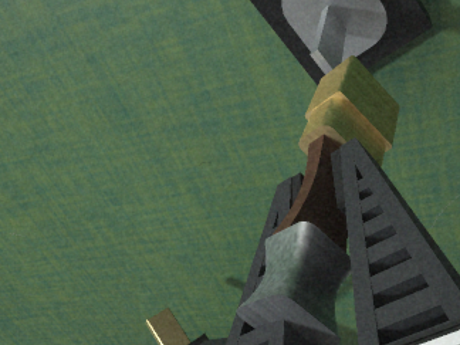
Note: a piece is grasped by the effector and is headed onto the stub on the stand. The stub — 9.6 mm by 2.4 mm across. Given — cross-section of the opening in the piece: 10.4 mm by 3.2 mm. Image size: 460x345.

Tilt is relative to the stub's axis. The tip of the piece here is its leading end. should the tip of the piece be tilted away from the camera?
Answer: yes

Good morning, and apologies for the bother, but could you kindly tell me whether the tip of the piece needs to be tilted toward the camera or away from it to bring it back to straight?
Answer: Away
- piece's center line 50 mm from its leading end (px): (313, 242)

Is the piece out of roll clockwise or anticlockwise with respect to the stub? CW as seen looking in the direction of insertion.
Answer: anticlockwise

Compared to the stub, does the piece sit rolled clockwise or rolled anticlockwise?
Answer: anticlockwise
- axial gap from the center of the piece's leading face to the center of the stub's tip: 6 mm

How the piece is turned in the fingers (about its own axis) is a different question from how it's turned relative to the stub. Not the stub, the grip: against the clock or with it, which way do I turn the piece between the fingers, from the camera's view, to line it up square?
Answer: with
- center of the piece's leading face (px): (360, 92)

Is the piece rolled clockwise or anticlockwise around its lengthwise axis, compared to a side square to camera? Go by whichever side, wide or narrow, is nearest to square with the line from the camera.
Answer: clockwise
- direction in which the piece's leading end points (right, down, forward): [0.28, -0.66, 0.69]
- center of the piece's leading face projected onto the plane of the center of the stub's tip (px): (361, 81)

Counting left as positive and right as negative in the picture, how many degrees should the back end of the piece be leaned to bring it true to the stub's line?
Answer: -7°

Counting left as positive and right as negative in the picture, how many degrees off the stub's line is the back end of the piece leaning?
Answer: 7°
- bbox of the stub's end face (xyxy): [310, 49, 339, 83]
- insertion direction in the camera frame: [0.16, -0.61, 0.78]
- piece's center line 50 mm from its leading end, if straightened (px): (352, 229)

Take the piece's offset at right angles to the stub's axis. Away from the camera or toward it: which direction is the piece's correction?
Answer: Toward the camera.

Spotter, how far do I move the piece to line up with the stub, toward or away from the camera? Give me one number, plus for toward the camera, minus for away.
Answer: +3 mm
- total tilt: 9°
